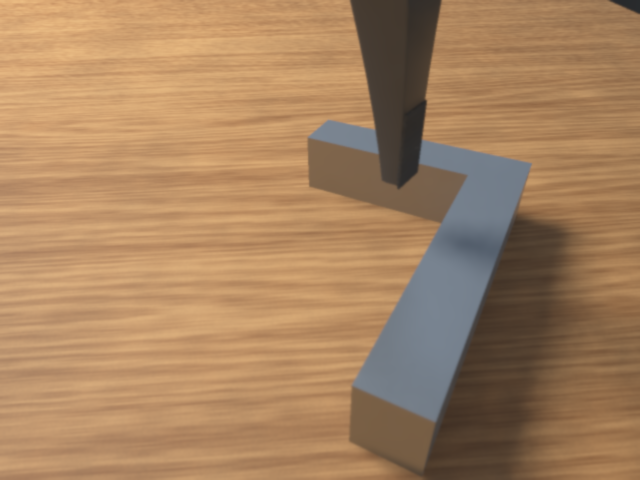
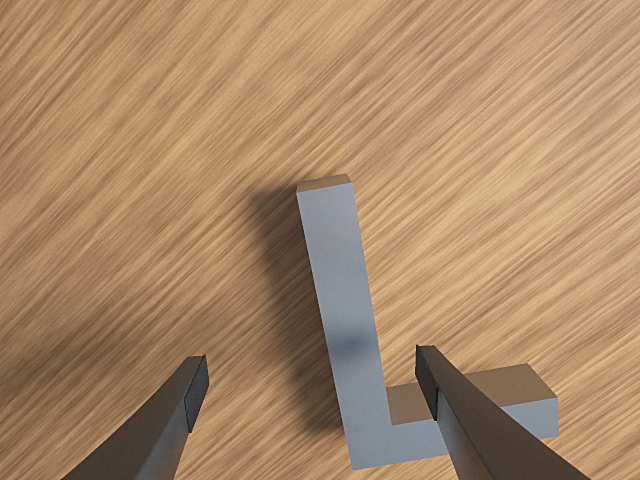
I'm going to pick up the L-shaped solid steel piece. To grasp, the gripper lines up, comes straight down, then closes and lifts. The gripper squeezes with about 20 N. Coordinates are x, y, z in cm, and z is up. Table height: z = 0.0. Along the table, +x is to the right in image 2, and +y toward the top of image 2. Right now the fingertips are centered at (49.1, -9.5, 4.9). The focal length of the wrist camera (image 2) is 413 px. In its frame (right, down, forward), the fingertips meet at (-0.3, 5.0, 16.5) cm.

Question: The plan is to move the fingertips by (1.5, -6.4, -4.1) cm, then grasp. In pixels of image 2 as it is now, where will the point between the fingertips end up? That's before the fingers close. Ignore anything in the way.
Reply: (339, 423)

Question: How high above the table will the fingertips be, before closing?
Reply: 0.8 cm

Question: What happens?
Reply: A finger hits the L-shaped solid steel piece on the way in.

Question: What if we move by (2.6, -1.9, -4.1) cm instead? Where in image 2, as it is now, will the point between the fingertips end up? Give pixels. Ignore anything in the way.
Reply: (362, 350)
